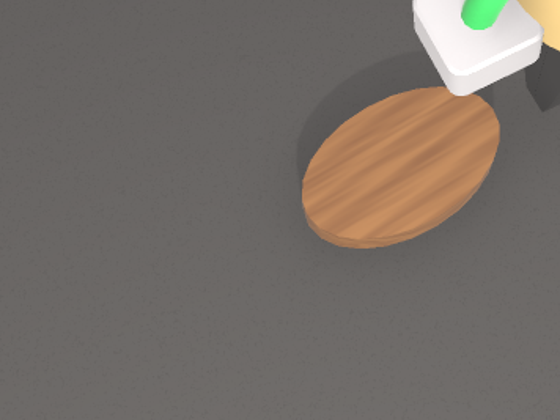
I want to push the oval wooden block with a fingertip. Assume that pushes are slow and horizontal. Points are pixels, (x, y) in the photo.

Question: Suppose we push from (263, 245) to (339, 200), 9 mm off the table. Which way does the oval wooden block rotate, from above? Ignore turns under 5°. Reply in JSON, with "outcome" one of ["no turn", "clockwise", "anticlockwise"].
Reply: {"outcome": "no turn"}
